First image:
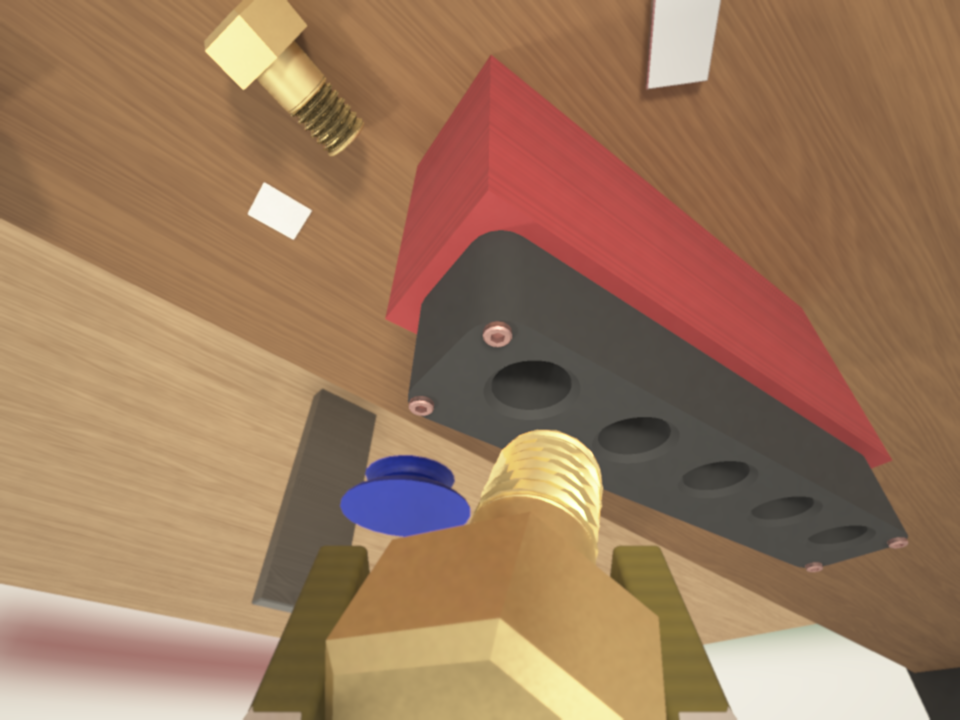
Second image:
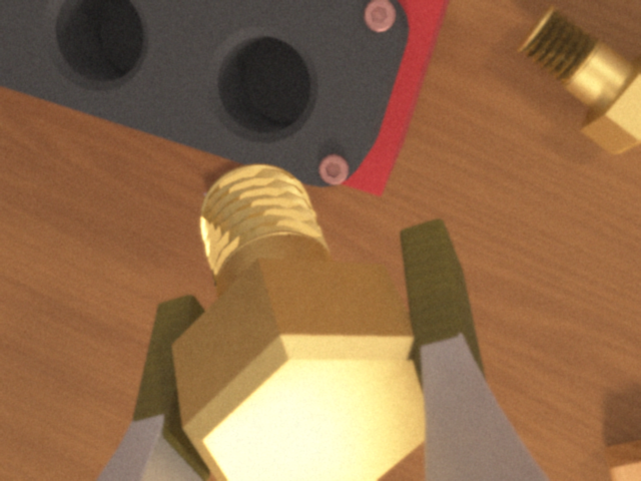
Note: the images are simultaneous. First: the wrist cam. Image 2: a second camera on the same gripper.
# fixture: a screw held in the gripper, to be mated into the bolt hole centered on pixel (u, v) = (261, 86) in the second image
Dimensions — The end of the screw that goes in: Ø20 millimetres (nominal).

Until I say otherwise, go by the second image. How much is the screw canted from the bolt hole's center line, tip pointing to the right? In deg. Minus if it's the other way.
-23
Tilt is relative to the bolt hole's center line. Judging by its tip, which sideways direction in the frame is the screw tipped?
Left
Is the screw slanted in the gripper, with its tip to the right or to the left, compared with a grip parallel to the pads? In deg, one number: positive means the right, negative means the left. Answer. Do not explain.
-14
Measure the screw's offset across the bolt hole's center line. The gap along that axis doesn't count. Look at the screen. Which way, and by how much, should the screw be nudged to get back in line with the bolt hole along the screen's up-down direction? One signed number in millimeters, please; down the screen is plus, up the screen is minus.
-19.3 mm
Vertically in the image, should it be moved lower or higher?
Higher
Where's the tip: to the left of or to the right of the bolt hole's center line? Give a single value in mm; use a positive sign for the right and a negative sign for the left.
6.8
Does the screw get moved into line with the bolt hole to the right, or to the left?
left
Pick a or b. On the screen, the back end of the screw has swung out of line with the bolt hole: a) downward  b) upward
a
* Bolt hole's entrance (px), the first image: (531, 392)
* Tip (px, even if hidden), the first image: (548, 475)
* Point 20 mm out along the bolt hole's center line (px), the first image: (535, 459)
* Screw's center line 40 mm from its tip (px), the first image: (500, 663)
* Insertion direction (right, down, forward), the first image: [0.01, -0.74, 0.67]
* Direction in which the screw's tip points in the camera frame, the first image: [0.24, -0.31, 0.92]
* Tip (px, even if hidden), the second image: (253, 207)
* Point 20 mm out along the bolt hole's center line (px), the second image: (237, 93)
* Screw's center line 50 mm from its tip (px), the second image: (319, 420)
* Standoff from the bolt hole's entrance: 35.3 mm
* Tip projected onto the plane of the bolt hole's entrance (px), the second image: (292, 173)
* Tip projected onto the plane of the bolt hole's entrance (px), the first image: (538, 338)
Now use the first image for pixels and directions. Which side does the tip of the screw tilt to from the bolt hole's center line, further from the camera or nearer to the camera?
Further
